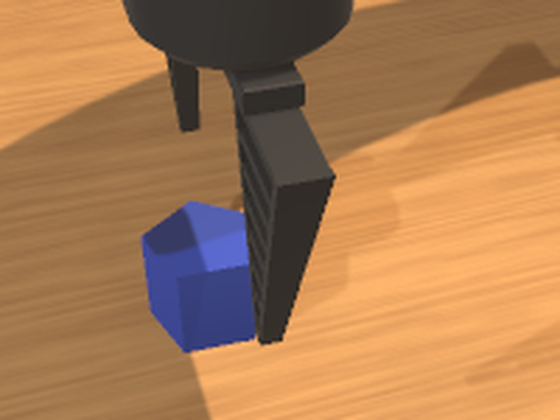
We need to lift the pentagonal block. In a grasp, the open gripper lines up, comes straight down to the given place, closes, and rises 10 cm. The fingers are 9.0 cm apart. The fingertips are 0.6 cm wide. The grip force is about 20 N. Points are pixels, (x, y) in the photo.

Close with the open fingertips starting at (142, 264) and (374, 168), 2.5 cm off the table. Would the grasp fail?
No
